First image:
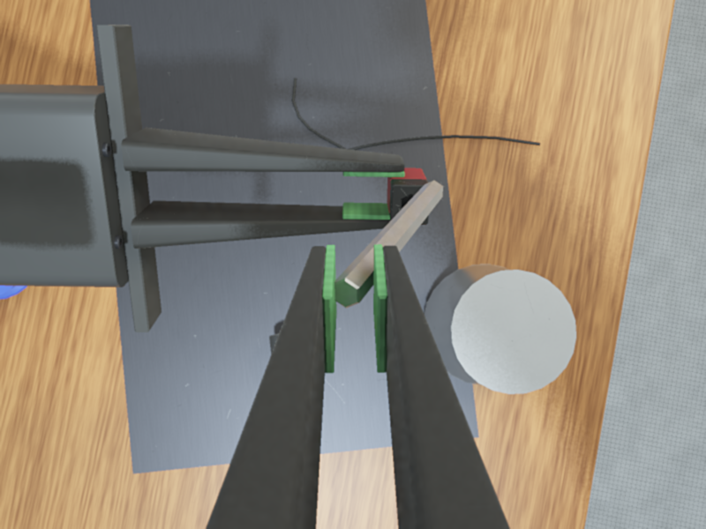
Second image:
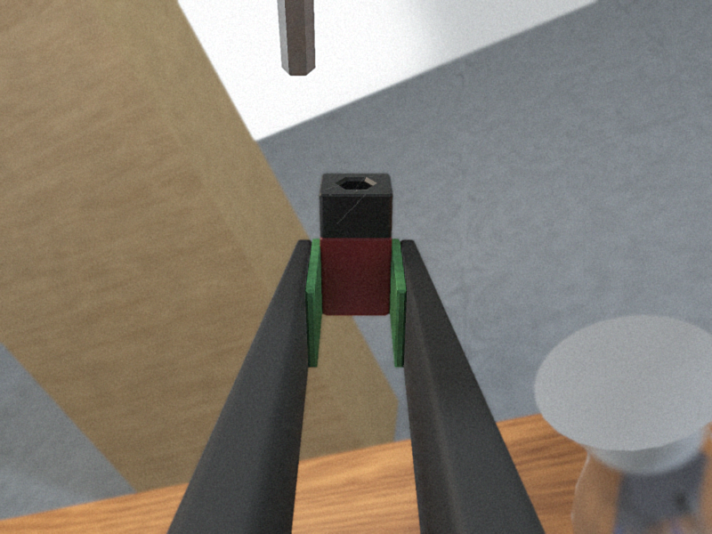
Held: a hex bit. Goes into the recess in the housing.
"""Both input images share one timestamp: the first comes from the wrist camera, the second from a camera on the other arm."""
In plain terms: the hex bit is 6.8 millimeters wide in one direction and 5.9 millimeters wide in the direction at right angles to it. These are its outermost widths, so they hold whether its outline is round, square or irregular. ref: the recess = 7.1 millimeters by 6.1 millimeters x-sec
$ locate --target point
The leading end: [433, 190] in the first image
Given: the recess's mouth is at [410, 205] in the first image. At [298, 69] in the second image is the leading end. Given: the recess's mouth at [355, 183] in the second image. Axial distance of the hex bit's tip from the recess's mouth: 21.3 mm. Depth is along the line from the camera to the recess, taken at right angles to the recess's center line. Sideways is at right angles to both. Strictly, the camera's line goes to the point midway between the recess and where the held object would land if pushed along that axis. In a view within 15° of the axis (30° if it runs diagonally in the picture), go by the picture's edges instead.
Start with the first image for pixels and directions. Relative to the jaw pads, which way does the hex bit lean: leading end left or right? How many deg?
Right, 20°
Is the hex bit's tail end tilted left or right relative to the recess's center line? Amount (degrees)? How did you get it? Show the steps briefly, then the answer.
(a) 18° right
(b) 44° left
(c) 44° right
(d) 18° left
Leading end at [433, 190]
50 mm back along its center line: [388, 243]
If it were straight, that would be at [459, 243]
The difference has a component of 66.0 px left
At about 4.17 px/mm, that's 66.0 / 4.17 = 15.8 mm
Its tail end leans asin(15.8 / 50) = 18° that way, so its leading end points right
Answer: d
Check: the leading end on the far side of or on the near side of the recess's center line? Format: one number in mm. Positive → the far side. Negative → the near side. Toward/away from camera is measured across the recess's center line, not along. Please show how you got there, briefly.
The first image: leading end at [433, 190], recess at [410, 205]
The second image: leading end at [298, 69], recess at [355, 183]
Let g be the gap along the axis, d the offset away from the first image's camera, and s the offset to the right in the first image
s ≈ 8.9 mm
In the first image it looks -2.2 mm out along the axis: 0.29 g + 0.95 d - 0.07 s = -2.2
In the second image it looks 21.7 mm out along the axis: 0.94 g + 0.13 d + 0.3 s = 21.7
Solving: g = 21.4 mm, d = -8.2 mm
Answer: -8.2
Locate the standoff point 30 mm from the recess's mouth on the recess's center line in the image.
[419, 232]
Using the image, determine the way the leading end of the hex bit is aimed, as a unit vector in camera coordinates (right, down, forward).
[0.33, -0.36, 0.87]
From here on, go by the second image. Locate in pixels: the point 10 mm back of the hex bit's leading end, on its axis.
[296, 19]
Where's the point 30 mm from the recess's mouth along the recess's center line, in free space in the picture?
[355, 24]
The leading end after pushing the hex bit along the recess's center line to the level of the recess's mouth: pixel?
[302, 175]
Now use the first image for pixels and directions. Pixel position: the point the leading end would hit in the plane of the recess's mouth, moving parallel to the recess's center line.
[426, 174]
